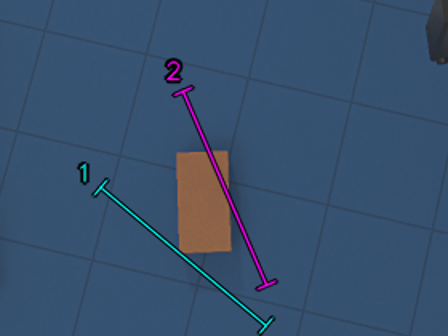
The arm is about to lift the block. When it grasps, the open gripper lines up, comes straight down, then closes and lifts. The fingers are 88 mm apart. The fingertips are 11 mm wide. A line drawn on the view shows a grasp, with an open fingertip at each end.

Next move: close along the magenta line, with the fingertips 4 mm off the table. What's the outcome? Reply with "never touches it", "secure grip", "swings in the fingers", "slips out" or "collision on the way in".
slips out
